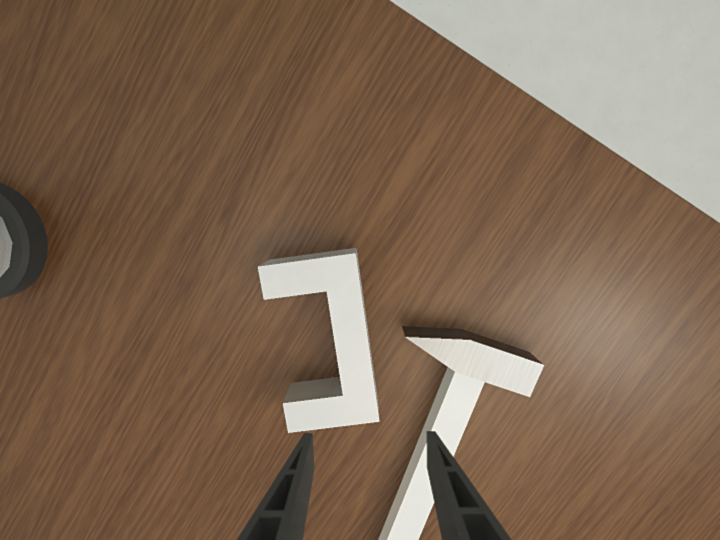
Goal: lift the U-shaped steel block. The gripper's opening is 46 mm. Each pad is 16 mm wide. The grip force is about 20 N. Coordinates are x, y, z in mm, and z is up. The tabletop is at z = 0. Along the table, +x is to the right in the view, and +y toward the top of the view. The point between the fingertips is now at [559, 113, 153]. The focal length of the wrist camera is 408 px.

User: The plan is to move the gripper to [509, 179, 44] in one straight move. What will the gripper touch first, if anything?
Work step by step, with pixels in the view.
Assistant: Path of the gripper's tip: [369, 450] to [290, 255]
Height above the table: 153 mm to 44 mm
Nothing is in the way.
Answer: Nothing

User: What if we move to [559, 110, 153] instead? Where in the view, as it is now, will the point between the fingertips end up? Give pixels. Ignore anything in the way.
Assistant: [369, 458]

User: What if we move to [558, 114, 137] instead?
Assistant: [367, 426]

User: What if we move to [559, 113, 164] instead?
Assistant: [370, 467]

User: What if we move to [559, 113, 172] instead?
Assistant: [370, 481]

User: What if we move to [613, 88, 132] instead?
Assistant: [483, 472]

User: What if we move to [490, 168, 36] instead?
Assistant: [264, 270]

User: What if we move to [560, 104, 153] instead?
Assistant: [370, 470]

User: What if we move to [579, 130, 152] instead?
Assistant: [419, 410]
